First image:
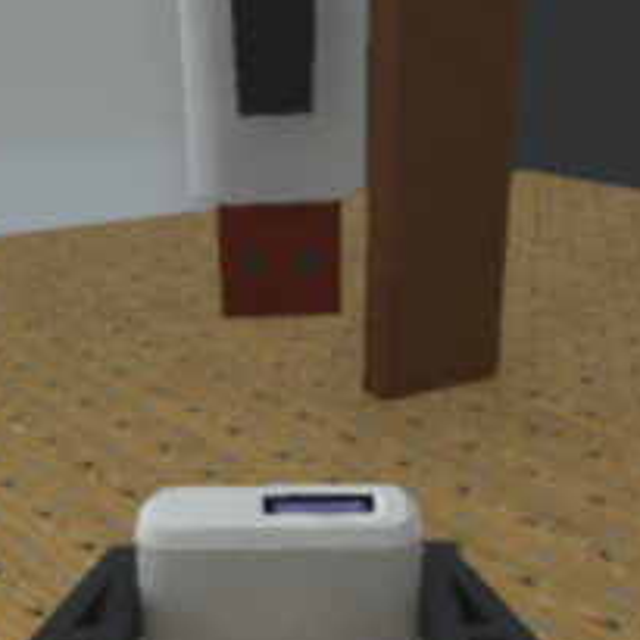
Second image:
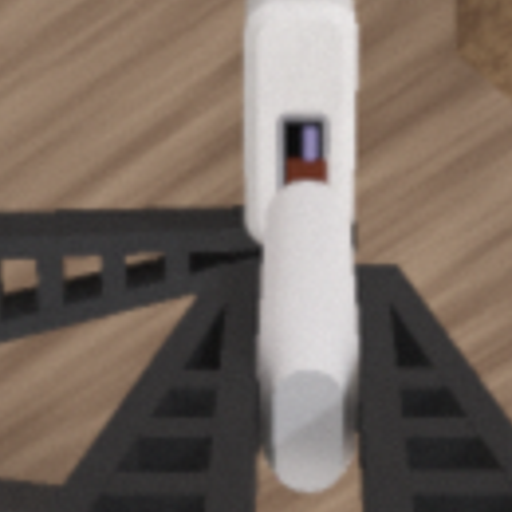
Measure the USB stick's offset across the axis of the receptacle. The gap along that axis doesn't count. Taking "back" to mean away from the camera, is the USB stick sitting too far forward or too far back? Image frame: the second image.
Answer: too far forward
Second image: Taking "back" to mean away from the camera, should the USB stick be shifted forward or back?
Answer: back
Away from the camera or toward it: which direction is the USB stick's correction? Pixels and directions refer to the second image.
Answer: Away from the camera.
